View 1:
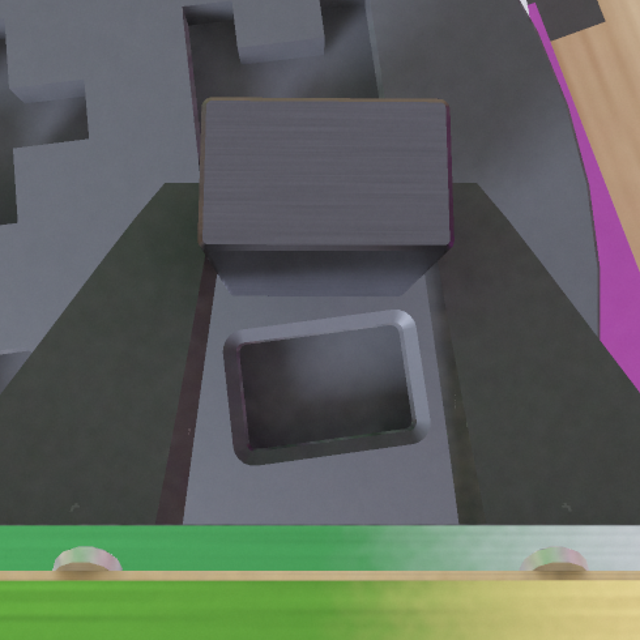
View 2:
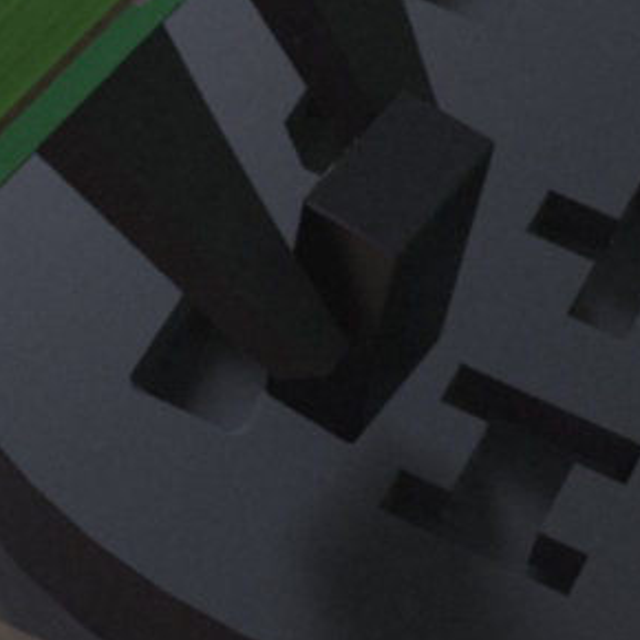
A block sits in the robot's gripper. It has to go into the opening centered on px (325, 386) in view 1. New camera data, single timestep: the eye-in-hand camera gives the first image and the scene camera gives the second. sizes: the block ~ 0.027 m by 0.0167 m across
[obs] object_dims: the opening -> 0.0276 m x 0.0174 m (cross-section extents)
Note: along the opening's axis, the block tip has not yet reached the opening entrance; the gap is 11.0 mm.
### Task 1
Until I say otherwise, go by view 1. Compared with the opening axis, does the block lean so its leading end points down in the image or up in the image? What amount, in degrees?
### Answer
Down, 1°
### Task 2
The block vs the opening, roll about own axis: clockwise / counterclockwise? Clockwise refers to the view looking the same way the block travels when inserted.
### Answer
Clockwise
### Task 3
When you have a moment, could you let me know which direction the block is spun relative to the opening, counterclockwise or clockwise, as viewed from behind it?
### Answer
Clockwise
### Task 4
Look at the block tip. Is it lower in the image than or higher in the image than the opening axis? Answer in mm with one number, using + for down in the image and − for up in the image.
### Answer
-21.7
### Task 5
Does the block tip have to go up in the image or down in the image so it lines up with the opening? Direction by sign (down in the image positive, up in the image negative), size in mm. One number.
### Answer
21.7
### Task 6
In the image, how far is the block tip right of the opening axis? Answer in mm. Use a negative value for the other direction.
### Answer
-1.5
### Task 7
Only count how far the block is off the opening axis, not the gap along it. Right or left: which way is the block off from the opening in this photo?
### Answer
It's off to the left.
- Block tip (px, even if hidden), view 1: [316, 242]
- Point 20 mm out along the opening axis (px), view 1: [327, 386]
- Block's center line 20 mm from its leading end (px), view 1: [320, 218]
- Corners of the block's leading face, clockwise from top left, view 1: [233, 192], [399, 193], [401, 293], [231, 292]
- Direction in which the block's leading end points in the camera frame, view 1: [-0.03, 0.23, 0.97]
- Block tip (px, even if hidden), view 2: [352, 364]
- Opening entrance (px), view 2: [225, 345]
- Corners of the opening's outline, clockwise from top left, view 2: [215, 265], [310, 308], [236, 427], [139, 382]
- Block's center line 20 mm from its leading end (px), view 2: [371, 287]
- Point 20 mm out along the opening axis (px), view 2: [239, 267]
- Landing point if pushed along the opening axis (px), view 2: [343, 406]
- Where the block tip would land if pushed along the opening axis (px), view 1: [316, 251]
